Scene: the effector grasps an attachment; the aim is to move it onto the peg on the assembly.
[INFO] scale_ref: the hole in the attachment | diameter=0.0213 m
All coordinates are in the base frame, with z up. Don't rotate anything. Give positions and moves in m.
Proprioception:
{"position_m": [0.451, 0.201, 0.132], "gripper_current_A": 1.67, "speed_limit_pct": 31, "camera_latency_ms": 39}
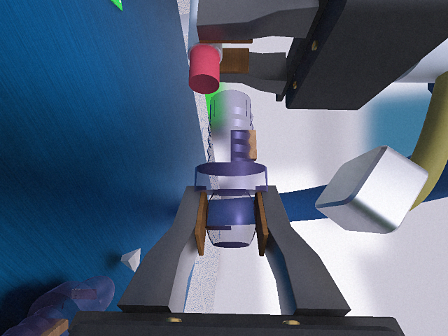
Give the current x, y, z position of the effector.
[0.451, 0.201, 0.132]
